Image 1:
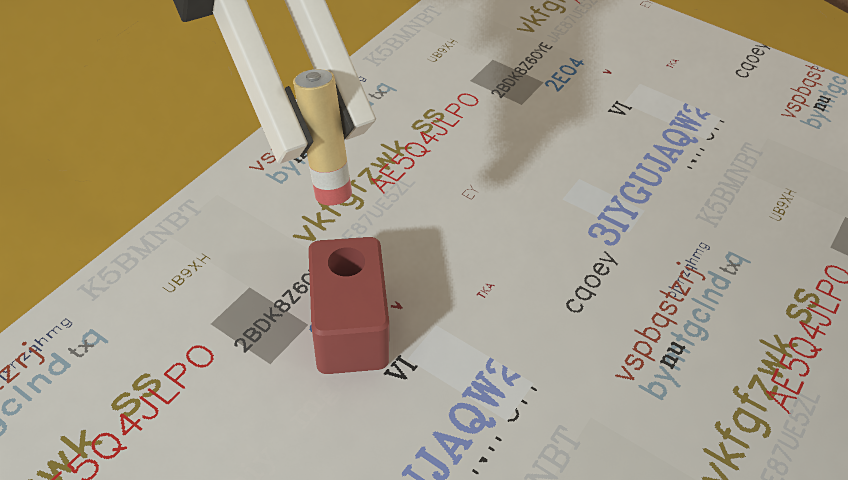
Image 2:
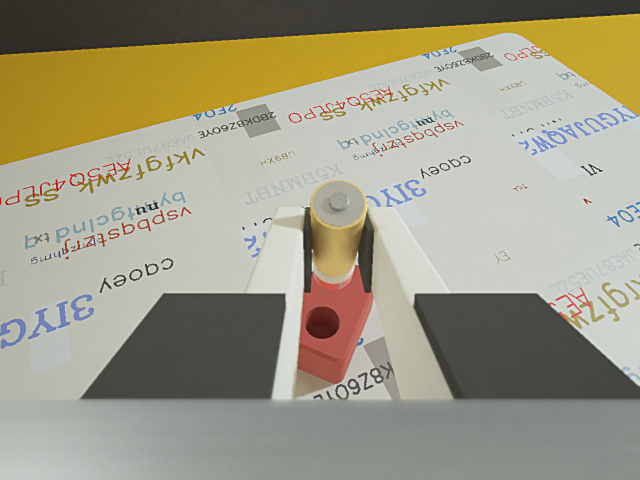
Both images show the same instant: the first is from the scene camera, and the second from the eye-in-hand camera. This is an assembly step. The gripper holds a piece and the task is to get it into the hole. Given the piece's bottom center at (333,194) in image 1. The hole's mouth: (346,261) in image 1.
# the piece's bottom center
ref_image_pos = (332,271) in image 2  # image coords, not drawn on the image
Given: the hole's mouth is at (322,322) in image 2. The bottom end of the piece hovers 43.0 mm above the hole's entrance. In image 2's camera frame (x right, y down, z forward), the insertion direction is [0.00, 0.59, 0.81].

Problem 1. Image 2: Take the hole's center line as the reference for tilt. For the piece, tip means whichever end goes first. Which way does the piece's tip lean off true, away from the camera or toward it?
Away
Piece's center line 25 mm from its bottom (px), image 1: (324,139)
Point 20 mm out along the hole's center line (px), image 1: (344,230)
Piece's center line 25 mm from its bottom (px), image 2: (335,243)
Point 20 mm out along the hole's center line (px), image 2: (322,301)
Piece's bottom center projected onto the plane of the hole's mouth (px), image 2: (330,322)
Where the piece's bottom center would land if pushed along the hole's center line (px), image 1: (338,264)
